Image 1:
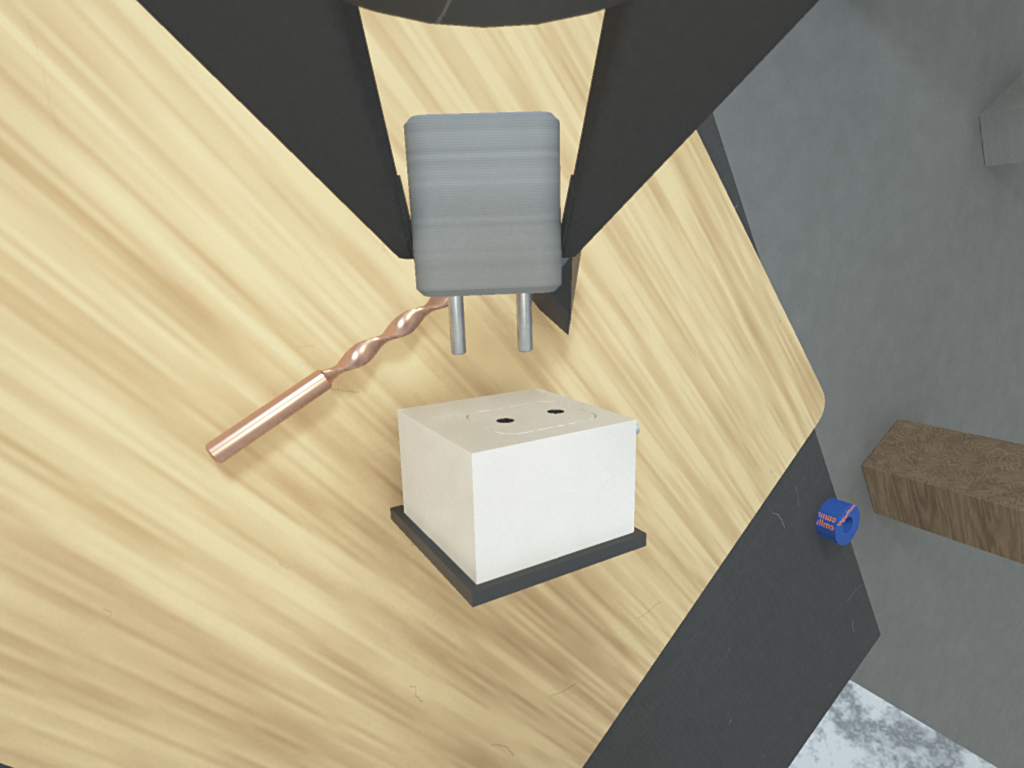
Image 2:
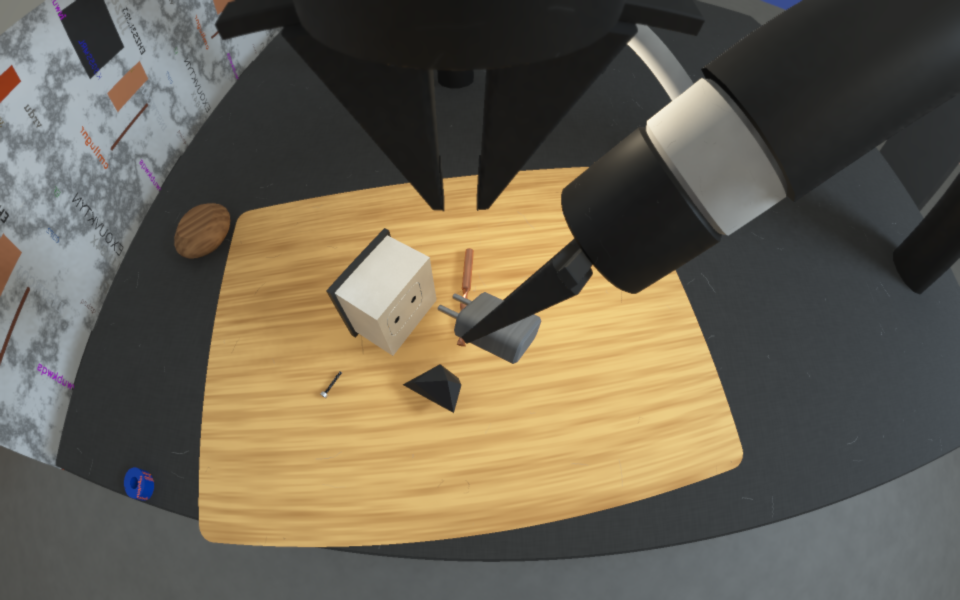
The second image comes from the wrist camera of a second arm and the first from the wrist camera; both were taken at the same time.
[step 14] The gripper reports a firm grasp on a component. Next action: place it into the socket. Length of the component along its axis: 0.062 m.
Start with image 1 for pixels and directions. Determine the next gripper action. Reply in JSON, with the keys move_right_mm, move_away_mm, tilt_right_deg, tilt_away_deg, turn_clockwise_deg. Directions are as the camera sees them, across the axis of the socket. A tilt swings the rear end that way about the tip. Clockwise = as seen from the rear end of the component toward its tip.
{"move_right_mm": 11.3, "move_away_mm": 14.6, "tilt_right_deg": 1, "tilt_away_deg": 3, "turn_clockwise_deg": -28}

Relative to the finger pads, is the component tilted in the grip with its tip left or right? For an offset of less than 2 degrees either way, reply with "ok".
ok
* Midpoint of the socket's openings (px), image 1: (531, 415)
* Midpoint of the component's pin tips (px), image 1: (492, 352)
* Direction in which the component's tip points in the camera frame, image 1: [0.03, 0.96, 0.27]
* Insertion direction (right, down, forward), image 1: [0.02, 0.98, 0.21]
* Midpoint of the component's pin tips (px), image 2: (446, 301)
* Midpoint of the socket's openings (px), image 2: (405, 309)
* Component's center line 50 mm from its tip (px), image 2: (513, 333)
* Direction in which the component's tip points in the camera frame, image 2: [-0.87, -0.40, 0.29]
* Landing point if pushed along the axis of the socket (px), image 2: (418, 286)
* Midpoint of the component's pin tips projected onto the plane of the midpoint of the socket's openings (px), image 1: (494, 429)

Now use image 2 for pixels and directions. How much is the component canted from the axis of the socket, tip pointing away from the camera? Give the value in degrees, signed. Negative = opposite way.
+1

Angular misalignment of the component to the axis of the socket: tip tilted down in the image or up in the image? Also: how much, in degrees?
Down, 3 degrees

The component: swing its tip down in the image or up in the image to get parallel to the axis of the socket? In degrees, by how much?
Up, 3 degrees
